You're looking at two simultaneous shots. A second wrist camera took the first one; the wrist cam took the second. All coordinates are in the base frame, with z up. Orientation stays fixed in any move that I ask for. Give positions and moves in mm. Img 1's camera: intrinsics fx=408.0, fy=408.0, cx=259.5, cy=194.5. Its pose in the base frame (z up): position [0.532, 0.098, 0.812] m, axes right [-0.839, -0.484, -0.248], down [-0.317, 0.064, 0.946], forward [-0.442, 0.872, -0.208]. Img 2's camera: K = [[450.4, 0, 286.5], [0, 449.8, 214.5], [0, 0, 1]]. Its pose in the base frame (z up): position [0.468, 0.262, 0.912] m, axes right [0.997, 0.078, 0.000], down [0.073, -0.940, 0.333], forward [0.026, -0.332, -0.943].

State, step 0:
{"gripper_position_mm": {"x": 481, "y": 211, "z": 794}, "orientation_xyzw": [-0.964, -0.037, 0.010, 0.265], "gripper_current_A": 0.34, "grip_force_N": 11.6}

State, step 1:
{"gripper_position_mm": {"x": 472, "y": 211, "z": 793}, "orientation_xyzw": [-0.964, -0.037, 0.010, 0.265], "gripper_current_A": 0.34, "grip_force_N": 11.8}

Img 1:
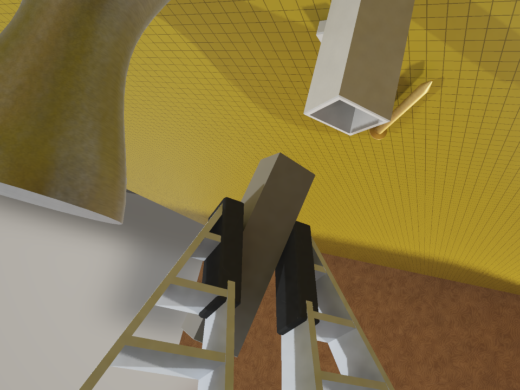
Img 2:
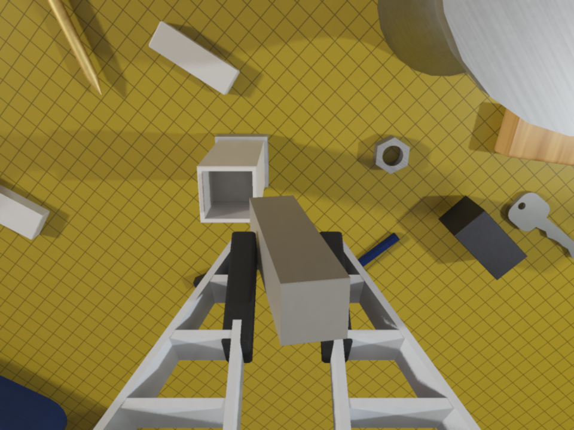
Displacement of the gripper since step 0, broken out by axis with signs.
{"x": -9, "y": 0, "z": -1}
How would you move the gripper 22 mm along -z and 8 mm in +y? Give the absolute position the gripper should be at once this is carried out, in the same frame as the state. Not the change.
{"x": 472, "y": 219, "z": 771}
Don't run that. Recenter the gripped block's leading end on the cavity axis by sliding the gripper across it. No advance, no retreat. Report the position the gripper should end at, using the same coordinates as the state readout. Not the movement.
{"x": 455, "y": 209, "z": 793}
